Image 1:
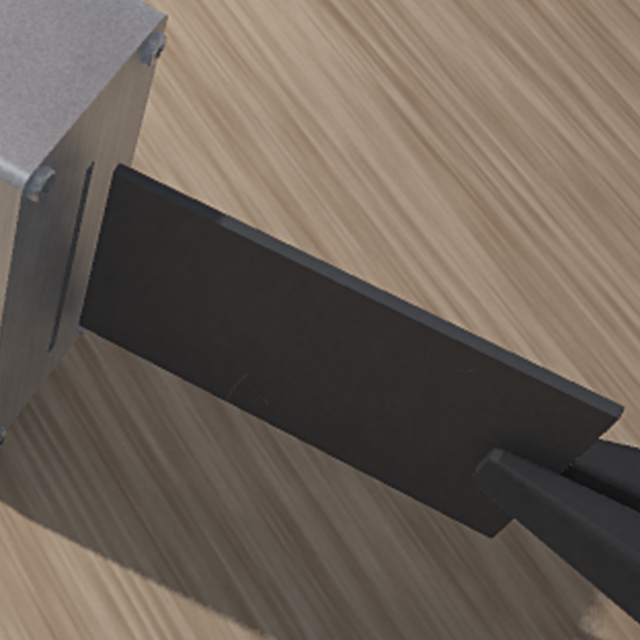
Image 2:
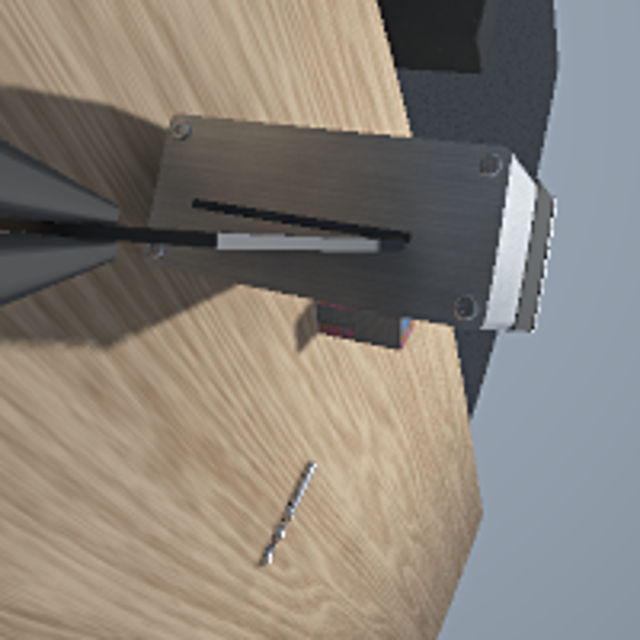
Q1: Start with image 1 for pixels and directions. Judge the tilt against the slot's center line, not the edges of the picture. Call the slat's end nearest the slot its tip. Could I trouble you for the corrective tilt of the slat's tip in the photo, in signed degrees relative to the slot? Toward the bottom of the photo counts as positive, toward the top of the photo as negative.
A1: -4°

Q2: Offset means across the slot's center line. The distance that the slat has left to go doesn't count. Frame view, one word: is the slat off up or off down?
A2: up

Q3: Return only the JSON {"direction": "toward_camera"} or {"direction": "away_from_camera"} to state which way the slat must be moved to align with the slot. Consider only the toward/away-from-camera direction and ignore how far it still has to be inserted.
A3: {"direction": "toward_camera"}

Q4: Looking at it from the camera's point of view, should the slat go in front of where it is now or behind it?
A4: front

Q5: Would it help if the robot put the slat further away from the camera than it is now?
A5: No

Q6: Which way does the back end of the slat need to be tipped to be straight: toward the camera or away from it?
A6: The back end needs to be tipped toward the camera.

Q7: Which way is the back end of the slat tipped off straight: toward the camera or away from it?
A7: The back end is tipped away from the camera.

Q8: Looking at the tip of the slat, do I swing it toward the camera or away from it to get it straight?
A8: Away
